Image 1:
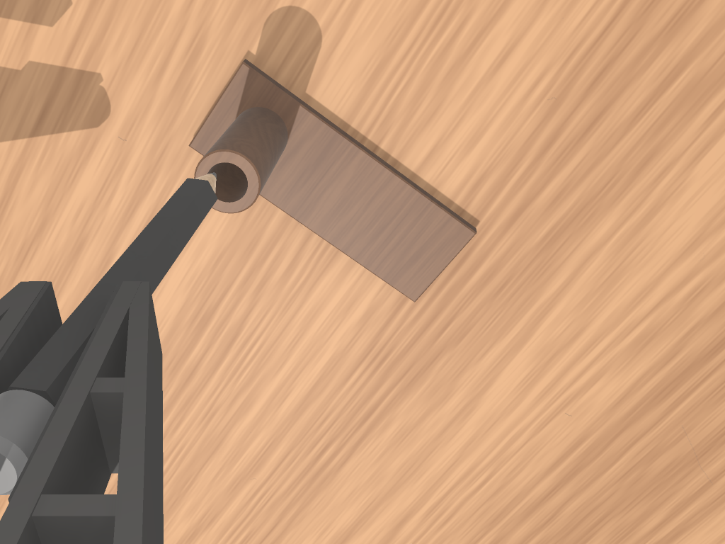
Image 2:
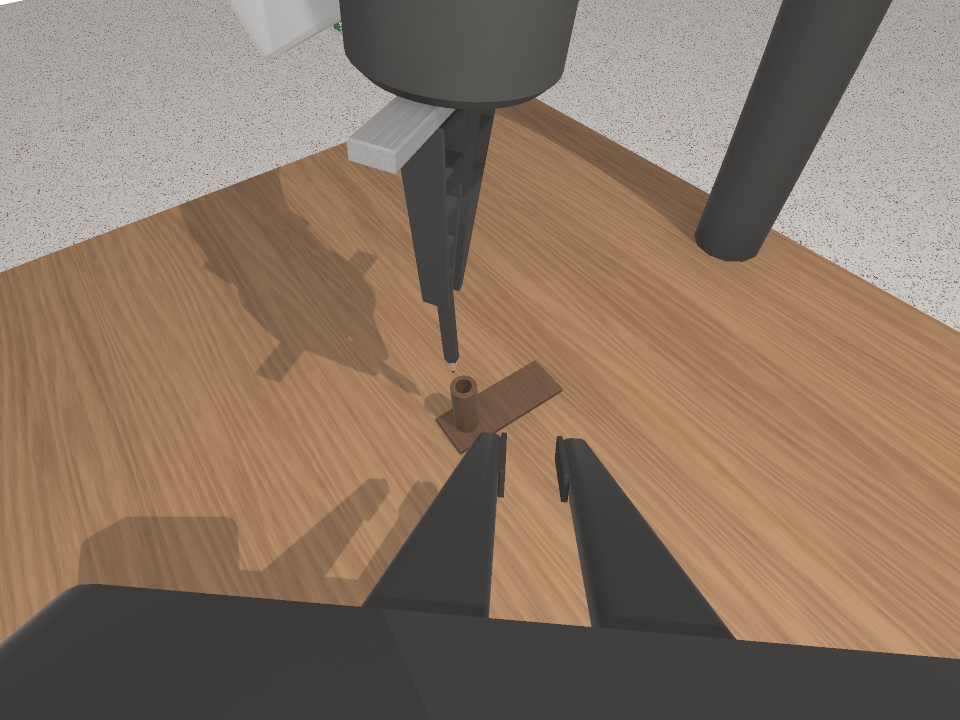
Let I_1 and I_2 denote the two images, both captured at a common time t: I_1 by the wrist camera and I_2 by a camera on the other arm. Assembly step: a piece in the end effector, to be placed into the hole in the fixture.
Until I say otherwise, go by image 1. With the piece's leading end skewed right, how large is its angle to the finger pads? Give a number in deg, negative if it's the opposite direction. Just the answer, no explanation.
+4
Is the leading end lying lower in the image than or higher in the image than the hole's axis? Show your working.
Leading end at (214, 174), hole at (227, 182)
Gap along the axis ≈ 10.4 mm
Pushed straight in, it lands at (225, 159)
Its miss has a component of 23.4 px up in the image
Scale that way ≈ 4.29 px/mm
Offset = 23.4 / 4.29 = 5.5 mm
Answer: higher
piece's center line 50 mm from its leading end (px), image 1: (132, 280)
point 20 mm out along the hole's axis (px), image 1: (204, 215)
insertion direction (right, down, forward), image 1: [0.07, -0.44, 0.90]
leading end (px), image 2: (453, 372)
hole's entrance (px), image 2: (463, 386)
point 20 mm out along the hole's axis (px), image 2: (461, 365)
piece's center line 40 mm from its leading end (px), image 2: (447, 324)
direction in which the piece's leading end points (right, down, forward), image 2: [0.02, 0.60, 0.80]
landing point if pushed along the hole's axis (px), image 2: (454, 383)
